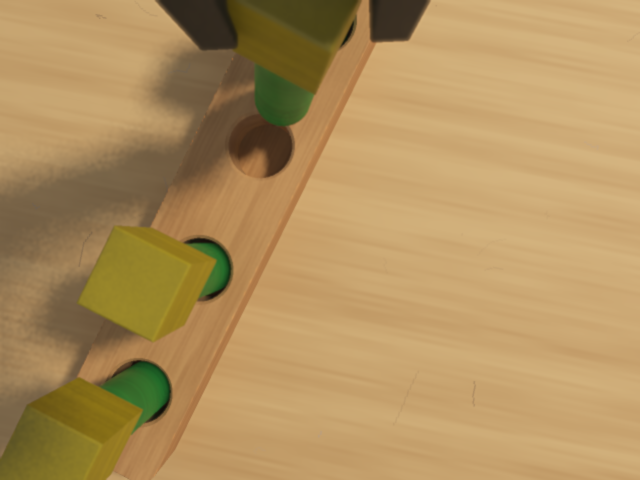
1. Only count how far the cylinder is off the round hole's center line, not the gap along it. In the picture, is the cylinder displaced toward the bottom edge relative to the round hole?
No

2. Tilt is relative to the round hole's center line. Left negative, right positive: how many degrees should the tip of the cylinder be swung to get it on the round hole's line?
9.5°

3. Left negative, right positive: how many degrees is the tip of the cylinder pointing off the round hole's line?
-9.5°

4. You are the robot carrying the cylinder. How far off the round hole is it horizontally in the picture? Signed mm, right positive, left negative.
+8 mm

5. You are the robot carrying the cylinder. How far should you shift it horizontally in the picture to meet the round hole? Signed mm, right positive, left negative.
-8 mm
